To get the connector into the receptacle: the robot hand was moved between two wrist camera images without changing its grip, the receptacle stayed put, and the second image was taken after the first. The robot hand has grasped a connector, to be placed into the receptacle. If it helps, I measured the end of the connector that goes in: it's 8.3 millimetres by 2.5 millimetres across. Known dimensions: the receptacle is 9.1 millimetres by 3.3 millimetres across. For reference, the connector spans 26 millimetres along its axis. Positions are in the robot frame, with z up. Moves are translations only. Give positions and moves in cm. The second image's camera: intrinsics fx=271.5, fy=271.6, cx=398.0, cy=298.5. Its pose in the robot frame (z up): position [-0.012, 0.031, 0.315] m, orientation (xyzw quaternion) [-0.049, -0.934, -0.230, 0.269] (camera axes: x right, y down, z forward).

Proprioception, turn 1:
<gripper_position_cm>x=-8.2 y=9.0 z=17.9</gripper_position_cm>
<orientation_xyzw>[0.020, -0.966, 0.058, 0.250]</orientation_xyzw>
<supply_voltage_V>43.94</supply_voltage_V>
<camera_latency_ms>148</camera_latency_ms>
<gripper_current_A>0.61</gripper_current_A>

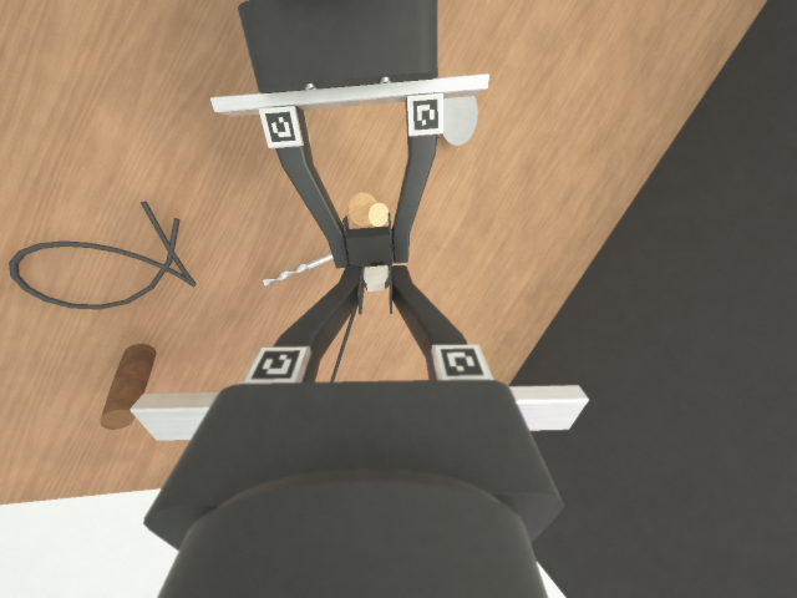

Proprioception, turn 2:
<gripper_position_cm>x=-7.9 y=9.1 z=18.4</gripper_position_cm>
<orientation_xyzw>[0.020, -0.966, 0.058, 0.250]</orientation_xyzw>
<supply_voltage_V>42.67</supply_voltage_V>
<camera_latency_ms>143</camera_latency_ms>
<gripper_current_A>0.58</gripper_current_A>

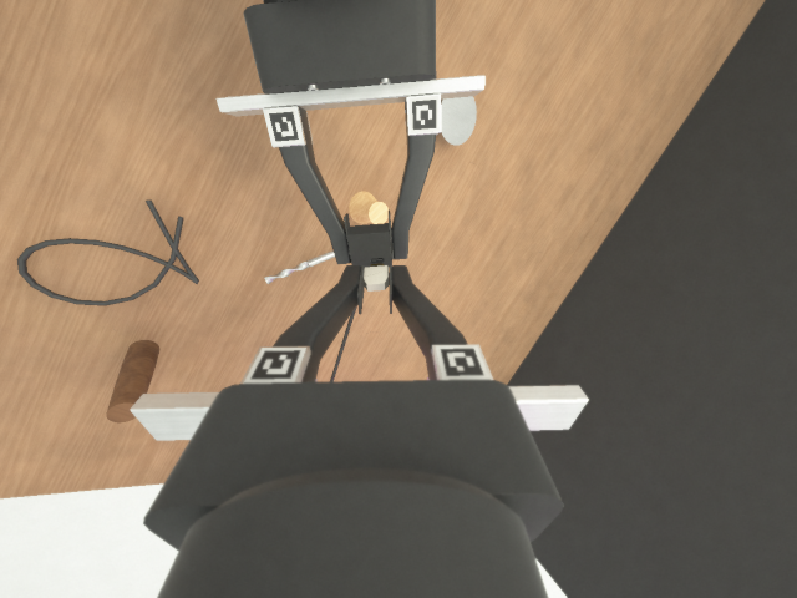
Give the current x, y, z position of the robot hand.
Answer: x=-7.9 y=9.1 z=18.4

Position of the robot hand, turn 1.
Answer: x=-8.2 y=9.0 z=17.9

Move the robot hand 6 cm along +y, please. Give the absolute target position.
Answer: x=-7.9 y=15.1 z=18.4
